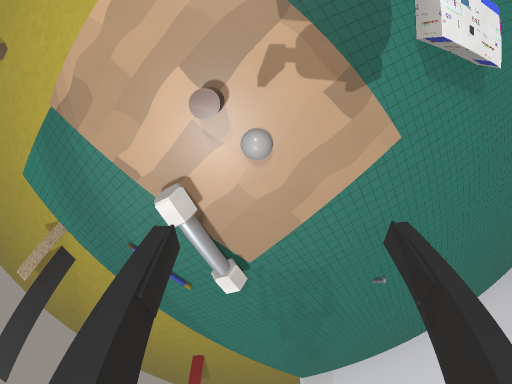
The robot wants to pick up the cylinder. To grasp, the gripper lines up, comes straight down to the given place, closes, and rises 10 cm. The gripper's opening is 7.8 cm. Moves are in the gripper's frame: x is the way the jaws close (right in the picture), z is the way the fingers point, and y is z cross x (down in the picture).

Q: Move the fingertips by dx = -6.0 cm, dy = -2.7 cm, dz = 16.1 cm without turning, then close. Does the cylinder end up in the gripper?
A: Yes

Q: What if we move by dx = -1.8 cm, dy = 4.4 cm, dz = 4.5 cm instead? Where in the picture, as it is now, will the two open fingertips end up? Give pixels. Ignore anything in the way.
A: [184, 242] and [307, 242]

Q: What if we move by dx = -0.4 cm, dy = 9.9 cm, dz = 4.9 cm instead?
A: [217, 289] and [314, 288]

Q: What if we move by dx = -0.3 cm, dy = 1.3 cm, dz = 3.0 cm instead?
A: [194, 216] and [349, 215]

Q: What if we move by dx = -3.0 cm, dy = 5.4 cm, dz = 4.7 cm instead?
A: [172, 251] and [288, 253]
